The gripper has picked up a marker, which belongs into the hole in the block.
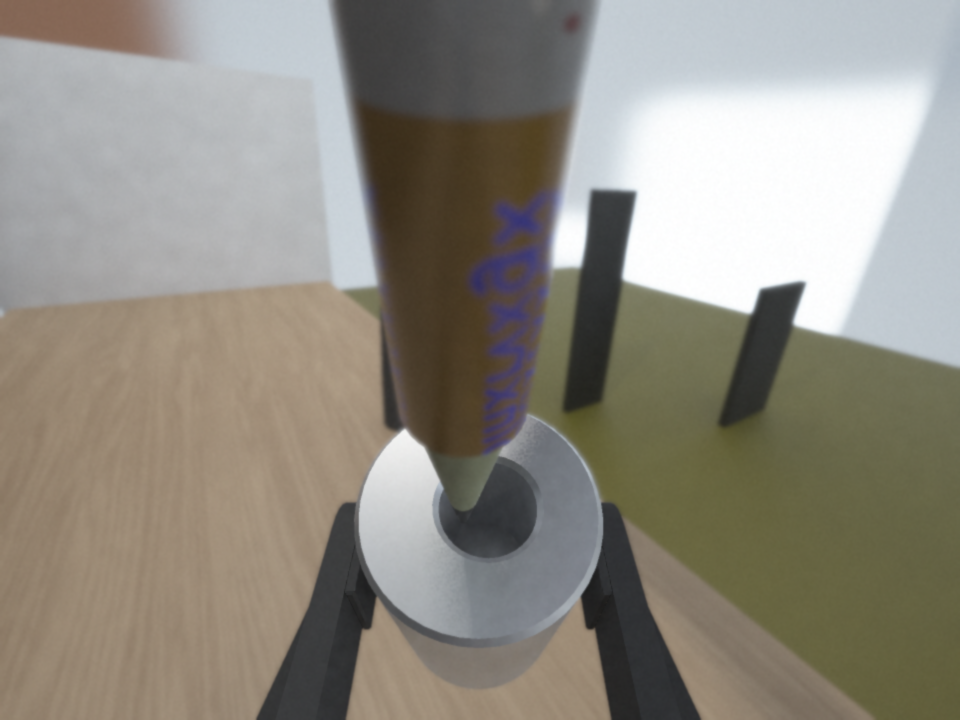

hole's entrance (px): [487, 504]
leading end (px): [463, 519]
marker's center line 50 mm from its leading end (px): [464, 200]
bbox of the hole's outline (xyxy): [438, 459, 537, 555]
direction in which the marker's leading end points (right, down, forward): [-0.03, 0.69, 0.72]
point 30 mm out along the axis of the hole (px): [492, 381]
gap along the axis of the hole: 0.2 mm
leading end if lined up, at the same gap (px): [487, 503]
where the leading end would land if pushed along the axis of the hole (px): [463, 519]

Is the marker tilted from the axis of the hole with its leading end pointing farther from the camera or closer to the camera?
closer

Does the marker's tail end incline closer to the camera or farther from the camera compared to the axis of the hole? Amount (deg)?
farther, 2.1 deg

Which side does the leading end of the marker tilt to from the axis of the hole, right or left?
left

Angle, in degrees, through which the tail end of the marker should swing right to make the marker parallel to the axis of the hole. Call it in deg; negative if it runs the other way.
-1.6

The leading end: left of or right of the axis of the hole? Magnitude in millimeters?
left, 3.8 mm

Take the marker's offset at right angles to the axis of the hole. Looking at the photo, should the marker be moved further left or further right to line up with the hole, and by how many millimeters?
Further right, 3.8 mm

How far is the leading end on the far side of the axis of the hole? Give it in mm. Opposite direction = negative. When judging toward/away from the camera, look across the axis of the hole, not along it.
-2.4
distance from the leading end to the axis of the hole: 4.5 mm
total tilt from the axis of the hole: 2.6 deg
